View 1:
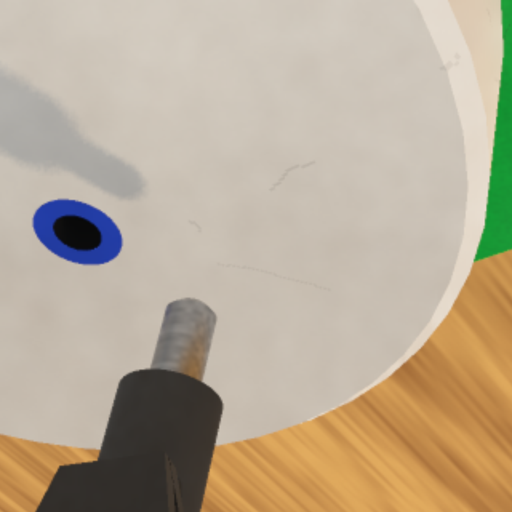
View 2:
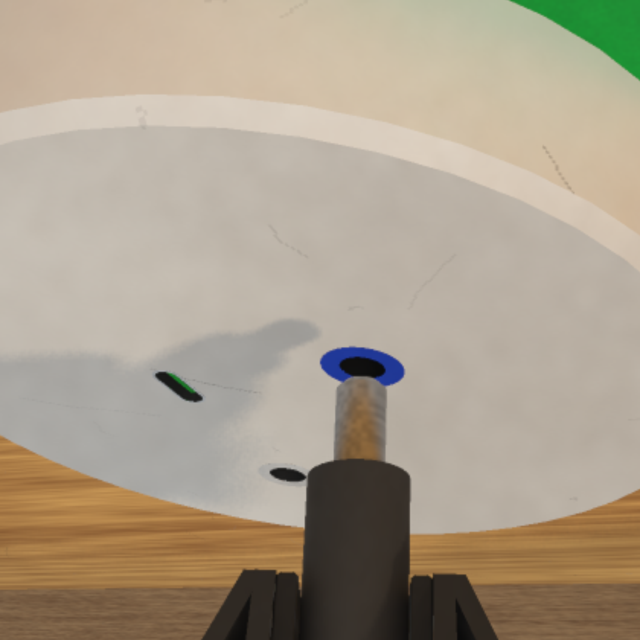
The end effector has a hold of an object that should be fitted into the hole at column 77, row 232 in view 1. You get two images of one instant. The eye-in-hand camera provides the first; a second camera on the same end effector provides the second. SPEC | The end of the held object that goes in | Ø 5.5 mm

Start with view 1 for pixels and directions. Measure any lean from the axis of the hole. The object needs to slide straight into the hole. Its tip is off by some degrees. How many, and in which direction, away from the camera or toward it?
5 degrees, toward the camera.
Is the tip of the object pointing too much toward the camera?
Yes
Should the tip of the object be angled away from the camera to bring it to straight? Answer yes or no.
yes
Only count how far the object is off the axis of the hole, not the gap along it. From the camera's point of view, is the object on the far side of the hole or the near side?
The near side
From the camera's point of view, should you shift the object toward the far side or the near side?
The far side
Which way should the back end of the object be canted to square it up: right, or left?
It should be canted left.
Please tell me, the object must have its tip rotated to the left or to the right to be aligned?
To the right.
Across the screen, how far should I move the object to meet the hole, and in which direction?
14.6 mm to the left
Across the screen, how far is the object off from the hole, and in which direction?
14.6 mm to the right
